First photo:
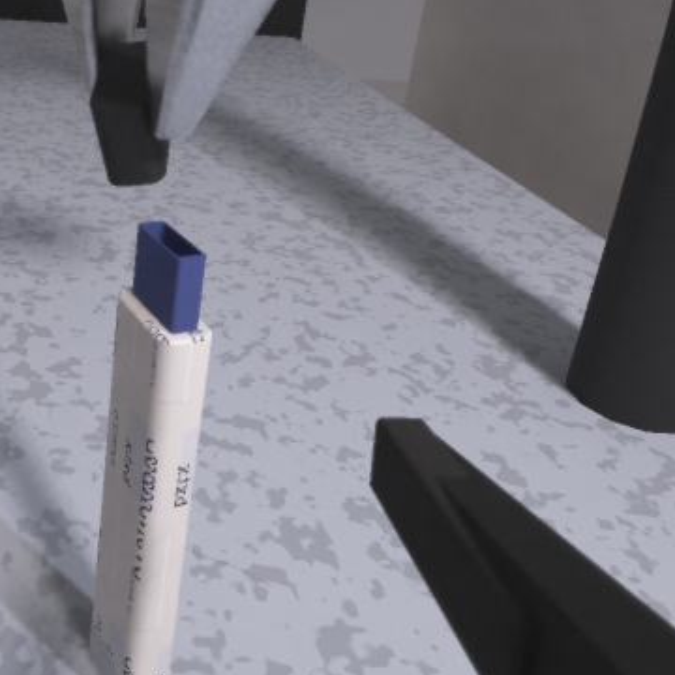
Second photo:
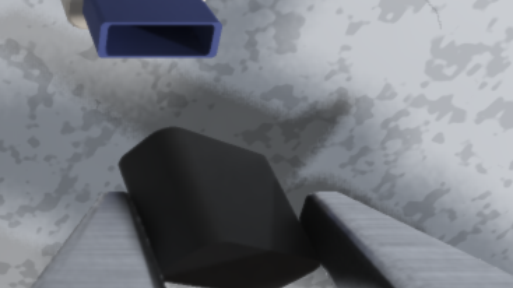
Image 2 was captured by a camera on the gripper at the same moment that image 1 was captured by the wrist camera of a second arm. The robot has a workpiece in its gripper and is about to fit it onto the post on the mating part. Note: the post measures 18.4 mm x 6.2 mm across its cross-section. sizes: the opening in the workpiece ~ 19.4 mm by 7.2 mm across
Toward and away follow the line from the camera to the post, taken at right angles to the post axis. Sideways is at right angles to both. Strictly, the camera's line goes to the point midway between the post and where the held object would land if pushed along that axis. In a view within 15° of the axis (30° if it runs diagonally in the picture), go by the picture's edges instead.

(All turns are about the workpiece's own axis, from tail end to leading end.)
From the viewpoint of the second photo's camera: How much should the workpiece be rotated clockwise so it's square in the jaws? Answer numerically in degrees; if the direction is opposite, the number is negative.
-34

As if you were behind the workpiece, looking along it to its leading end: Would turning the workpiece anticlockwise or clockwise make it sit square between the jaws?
Anticlockwise

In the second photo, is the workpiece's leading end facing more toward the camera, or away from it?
Away
